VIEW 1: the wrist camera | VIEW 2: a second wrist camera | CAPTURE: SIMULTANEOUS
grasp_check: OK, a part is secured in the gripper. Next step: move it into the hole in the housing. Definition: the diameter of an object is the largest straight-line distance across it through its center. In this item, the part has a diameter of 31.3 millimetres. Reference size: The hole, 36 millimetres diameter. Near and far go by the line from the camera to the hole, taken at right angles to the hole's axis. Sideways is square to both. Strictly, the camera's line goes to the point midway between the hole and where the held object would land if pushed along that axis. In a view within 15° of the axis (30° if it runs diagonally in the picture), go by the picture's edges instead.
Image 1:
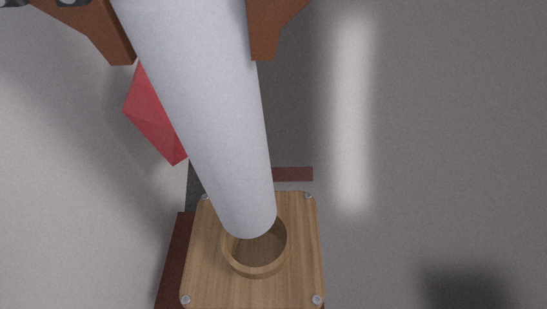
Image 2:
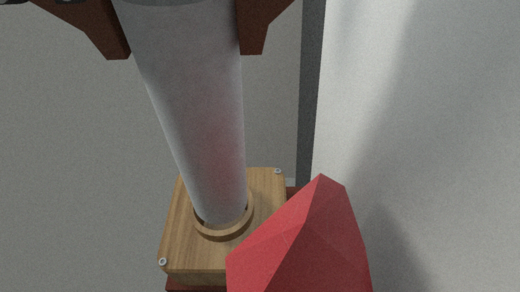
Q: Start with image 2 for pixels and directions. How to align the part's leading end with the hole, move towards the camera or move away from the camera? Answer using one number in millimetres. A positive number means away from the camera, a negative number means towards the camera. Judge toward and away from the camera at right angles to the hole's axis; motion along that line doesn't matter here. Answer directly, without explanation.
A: 6.9
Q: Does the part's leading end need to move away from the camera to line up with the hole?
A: Yes
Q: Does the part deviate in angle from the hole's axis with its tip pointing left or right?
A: Left
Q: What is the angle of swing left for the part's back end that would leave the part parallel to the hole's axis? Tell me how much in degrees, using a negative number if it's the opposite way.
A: 2
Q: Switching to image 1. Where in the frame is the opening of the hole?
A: (256, 236)
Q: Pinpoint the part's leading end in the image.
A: (249, 213)
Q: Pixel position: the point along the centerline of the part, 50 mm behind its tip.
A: (231, 157)
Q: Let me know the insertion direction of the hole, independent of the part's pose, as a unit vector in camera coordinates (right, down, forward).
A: [0.04, 0.64, 0.77]
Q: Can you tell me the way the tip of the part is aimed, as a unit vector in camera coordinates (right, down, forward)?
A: [0.08, 0.63, 0.77]
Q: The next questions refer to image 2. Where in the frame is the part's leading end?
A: (221, 200)
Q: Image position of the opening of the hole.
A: (220, 203)
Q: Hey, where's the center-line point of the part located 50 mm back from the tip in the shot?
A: (209, 146)
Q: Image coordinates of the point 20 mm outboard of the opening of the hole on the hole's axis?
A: (216, 188)
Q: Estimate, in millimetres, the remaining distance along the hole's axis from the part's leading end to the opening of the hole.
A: 16.5 mm
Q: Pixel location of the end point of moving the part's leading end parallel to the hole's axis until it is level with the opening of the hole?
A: (224, 212)
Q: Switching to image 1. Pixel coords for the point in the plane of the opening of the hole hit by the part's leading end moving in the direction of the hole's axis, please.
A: (252, 226)
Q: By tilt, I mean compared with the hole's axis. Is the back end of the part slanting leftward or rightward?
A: It slants leftward.
